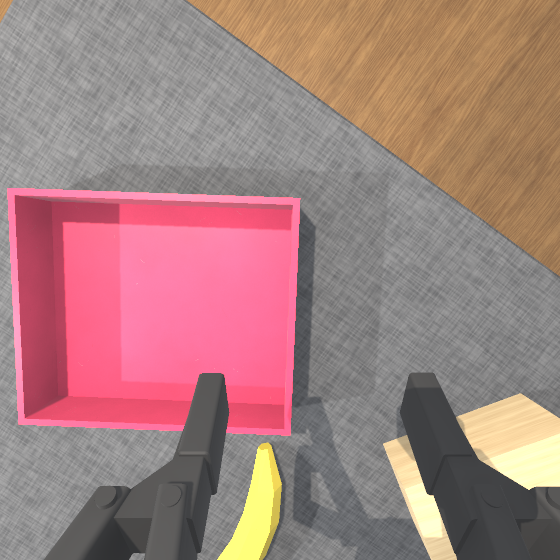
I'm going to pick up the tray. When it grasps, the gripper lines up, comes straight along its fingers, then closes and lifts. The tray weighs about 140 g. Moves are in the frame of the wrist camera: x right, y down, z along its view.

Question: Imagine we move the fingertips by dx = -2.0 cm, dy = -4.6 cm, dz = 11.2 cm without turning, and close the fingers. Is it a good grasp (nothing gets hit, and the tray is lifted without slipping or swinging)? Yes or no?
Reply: Yes

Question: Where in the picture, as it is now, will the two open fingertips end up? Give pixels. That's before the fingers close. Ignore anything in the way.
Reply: [221, 269] and [312, 269]

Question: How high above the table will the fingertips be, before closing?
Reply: 1.3 cm
